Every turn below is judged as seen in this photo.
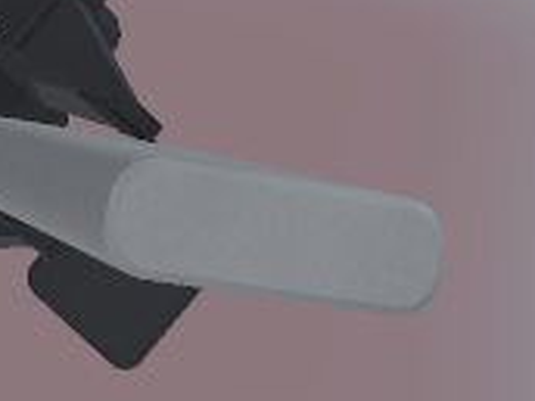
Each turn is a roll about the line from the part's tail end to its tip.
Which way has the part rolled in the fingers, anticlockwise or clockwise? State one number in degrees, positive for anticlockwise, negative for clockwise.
31.0
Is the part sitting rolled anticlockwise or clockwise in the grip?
anticlockwise
